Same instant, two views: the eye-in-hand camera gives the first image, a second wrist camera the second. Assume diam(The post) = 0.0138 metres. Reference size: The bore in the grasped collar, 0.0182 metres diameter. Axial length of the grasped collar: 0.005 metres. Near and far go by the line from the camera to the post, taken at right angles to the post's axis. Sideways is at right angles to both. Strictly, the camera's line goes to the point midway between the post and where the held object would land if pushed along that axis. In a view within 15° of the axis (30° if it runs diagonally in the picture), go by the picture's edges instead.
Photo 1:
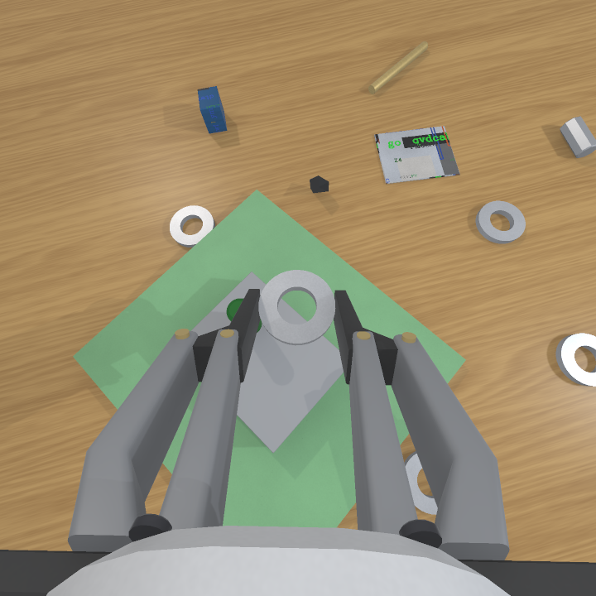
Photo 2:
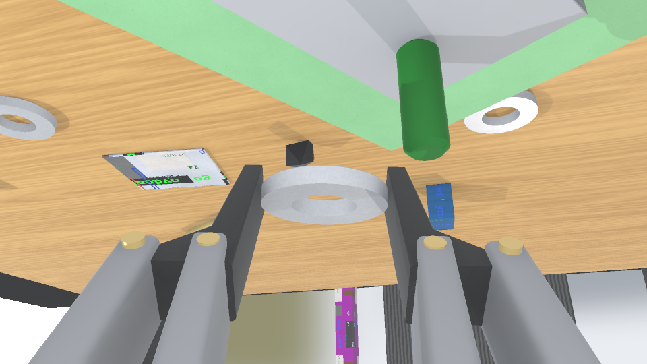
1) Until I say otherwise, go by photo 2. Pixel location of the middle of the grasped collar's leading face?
[324, 189]
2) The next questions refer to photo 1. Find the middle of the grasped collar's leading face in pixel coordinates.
[297, 308]
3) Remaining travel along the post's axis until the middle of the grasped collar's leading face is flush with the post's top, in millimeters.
12 mm
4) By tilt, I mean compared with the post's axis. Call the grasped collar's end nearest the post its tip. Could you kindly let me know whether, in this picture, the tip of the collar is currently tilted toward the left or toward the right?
The tip is tilted toward the left.
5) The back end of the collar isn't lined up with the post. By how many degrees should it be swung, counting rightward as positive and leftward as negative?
-2.1°
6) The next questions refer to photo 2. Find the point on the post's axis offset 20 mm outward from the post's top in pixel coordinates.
[433, 217]
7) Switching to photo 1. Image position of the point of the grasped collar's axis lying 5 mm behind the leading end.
[296, 305]
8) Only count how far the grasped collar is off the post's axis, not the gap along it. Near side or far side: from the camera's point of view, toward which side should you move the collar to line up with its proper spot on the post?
Far side
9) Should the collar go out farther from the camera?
Yes
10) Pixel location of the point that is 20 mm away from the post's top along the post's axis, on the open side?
[229, 299]
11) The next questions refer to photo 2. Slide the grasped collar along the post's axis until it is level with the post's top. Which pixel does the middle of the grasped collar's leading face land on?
[324, 151]
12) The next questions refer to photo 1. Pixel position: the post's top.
[238, 309]
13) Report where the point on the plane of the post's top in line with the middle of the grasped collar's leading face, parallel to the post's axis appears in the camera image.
[297, 314]
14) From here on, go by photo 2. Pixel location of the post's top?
[427, 153]
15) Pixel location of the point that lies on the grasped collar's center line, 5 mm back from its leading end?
[324, 206]
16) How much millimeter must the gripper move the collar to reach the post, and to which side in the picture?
30 mm to the right
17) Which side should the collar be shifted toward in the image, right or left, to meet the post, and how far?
Right, 30 mm
